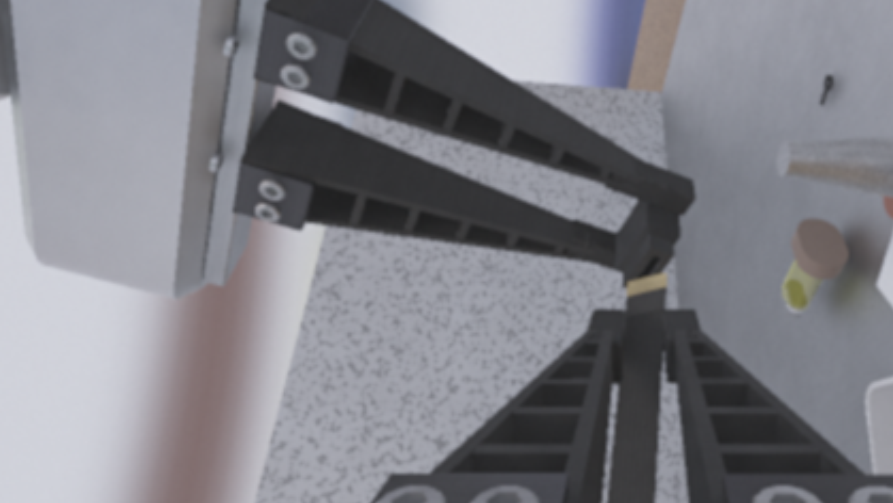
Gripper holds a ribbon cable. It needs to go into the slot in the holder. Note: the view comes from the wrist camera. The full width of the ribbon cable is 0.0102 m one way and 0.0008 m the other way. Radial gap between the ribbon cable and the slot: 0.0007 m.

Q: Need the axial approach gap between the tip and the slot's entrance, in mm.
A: 14.2

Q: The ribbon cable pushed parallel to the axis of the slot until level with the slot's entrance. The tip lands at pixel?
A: (646, 238)

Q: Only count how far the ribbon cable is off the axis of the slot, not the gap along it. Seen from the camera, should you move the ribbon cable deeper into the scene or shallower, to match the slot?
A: Deeper

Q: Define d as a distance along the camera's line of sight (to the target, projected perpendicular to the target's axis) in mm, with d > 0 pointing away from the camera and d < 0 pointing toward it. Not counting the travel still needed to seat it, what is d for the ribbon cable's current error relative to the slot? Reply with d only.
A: -12.2

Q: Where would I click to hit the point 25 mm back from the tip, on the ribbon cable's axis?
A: (640, 373)

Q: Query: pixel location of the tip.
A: (647, 278)

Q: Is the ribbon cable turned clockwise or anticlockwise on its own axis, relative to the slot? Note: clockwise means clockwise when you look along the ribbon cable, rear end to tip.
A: Clockwise

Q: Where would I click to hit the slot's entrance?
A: (647, 271)

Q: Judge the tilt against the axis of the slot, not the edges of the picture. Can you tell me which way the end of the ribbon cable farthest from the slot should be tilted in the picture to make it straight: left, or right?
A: Right

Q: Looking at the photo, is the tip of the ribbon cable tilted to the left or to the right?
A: To the right.

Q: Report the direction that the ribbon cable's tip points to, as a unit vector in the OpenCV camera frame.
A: [0.08, -0.75, 0.66]

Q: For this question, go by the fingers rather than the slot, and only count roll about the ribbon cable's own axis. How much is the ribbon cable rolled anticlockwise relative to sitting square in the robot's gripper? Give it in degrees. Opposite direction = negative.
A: 27

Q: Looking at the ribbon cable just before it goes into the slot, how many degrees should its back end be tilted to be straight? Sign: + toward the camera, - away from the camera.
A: +8°

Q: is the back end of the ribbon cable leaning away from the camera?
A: yes
